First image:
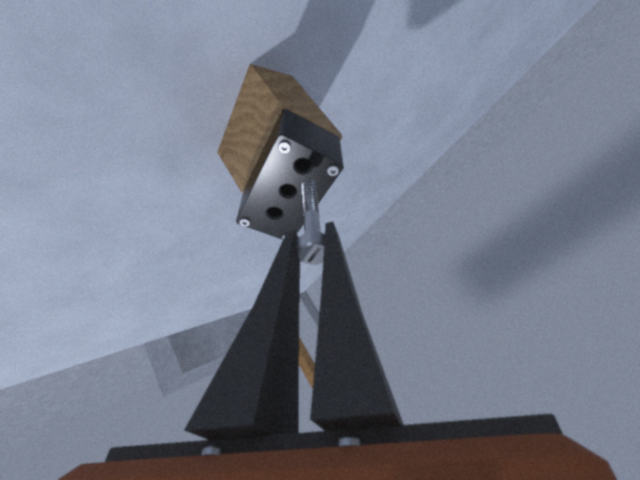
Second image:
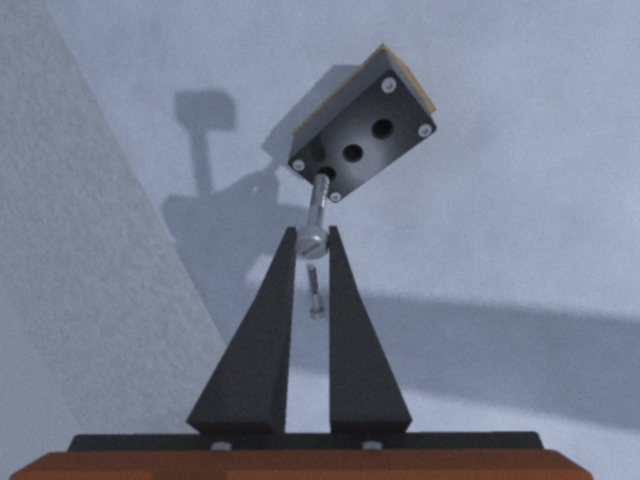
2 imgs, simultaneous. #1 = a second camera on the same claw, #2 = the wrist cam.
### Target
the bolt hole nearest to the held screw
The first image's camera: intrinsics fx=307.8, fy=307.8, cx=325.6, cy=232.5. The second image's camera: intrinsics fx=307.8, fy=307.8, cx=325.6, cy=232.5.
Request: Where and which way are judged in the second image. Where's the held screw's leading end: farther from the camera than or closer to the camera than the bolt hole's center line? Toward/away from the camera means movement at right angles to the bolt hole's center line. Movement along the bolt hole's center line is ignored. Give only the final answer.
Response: Closer
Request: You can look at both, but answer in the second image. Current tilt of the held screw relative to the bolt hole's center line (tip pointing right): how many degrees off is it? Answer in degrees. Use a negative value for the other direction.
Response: +3
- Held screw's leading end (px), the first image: [309, 184]
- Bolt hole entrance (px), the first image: [303, 166]
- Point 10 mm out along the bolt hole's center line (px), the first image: [302, 176]
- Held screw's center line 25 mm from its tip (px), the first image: [311, 213]
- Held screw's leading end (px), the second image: [321, 179]
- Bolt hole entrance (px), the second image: [326, 174]
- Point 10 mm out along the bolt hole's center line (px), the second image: [325, 184]
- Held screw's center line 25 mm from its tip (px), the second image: [317, 208]
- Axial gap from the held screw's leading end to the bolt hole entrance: 11.7 mm
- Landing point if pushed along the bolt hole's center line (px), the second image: [322, 167]
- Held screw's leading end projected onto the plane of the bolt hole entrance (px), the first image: [309, 172]
